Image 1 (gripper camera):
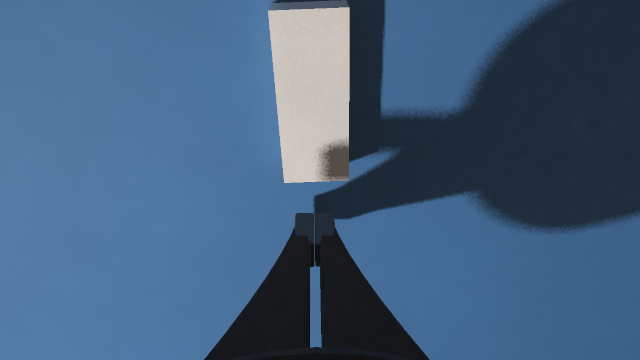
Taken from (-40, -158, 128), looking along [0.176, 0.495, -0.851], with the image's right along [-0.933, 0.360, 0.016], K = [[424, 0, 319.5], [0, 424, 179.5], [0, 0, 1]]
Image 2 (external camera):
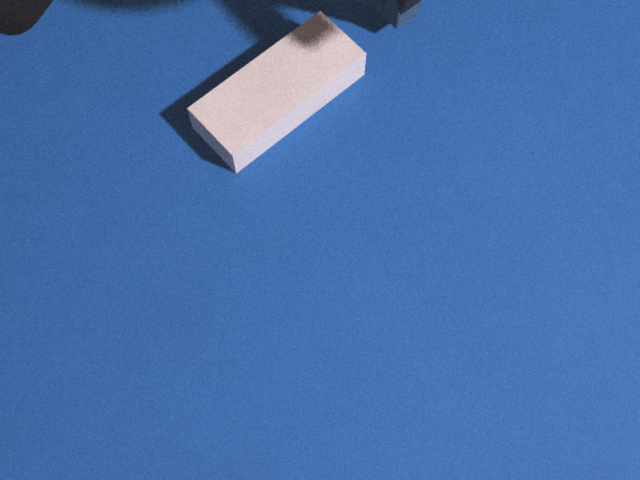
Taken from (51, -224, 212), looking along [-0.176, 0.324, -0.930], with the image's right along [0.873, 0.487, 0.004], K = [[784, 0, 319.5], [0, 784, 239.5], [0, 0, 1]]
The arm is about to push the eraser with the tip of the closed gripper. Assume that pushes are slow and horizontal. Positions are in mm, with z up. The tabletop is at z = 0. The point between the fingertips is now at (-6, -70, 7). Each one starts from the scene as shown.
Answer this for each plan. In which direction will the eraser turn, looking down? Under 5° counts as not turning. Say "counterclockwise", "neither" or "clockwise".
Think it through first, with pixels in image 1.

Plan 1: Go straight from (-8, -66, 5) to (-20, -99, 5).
Center of mass: (313, 97)
Path: (324, 228) to (321, 144)
Looking along the push, its line passes 2 mm right of the center of mass.
That leaves almost no lever to turn it.
Answer: neither

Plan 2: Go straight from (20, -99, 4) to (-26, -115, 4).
Center of mass: (313, 97)
Path: (212, 181) to (322, 91)
Looking along the push, its line passes 1 mm right of the center of mass.
The fingertip meets that side 38° from head-on, so it slides along it, and the force ends up right of the center of mass.
That turns it counterclockwise.
Answer: counterclockwise

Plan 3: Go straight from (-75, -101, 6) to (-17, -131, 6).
Center of mass: (313, 97)
Path: (493, 76) to (272, 55)
Looking along the push, its line passes 12 mm right of the center of mass.
Pushing on the right turns it counterclockwise.
Answer: counterclockwise
